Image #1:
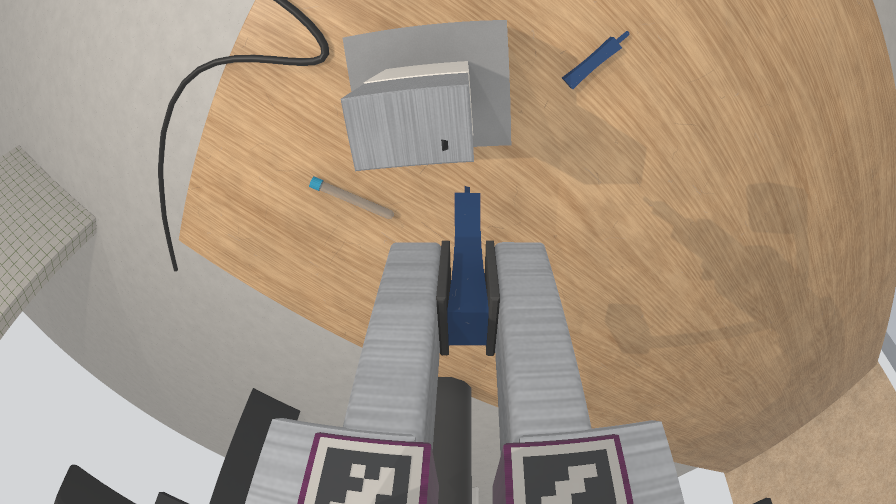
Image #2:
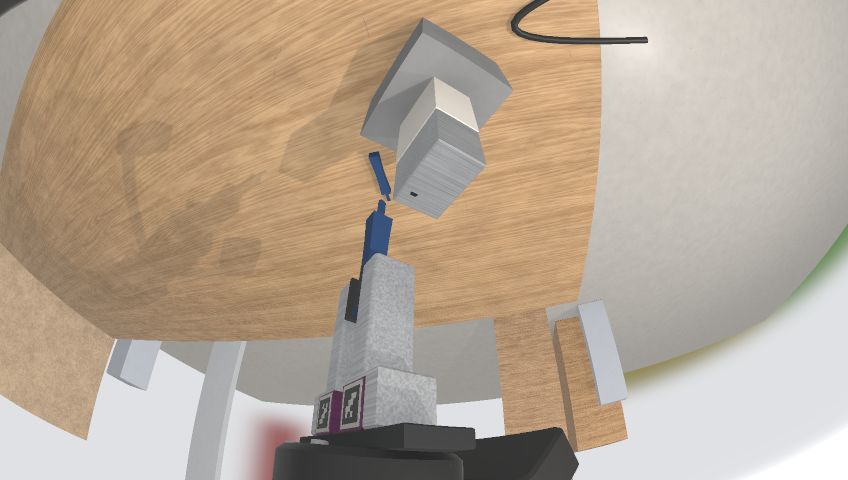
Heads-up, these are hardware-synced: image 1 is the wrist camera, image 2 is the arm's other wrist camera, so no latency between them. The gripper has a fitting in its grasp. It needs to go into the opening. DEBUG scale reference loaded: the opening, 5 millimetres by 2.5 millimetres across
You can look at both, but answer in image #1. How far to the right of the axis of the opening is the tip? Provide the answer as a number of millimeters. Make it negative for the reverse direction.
+9.3
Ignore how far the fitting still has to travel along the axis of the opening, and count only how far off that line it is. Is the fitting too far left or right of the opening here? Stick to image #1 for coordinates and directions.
right
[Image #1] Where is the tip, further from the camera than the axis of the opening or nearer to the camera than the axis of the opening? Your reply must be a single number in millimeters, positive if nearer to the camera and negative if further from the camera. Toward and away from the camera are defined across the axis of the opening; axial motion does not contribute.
-14.5
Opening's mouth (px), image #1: (444, 145)
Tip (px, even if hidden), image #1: (467, 188)
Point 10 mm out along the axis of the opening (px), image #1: (443, 154)
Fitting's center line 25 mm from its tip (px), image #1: (467, 222)
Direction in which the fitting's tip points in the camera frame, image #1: [0.04, -0.59, 0.81]
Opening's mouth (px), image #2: (413, 194)
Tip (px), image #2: (381, 200)
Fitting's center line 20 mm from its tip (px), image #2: (378, 227)
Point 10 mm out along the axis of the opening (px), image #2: (413, 206)
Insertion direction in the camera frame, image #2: [0.00, -0.76, 0.65]
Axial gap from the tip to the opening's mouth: 7.2 mm
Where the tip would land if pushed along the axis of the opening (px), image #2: (383, 192)
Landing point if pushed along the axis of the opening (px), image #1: (466, 180)
